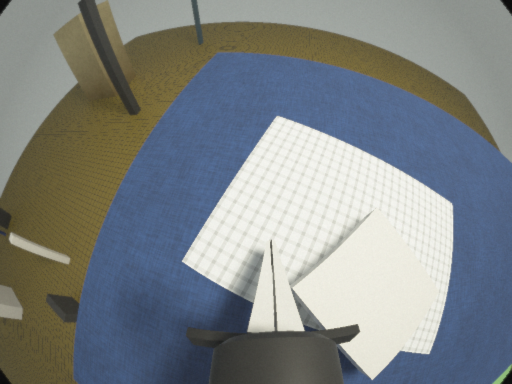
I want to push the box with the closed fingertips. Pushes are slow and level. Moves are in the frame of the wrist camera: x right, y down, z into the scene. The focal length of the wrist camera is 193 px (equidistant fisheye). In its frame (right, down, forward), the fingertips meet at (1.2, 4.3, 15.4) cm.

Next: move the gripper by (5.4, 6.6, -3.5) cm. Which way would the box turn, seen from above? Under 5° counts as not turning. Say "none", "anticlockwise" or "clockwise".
anticlockwise

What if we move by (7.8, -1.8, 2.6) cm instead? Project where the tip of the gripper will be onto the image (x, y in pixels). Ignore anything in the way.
(344, 216)

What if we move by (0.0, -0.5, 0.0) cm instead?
(270, 238)
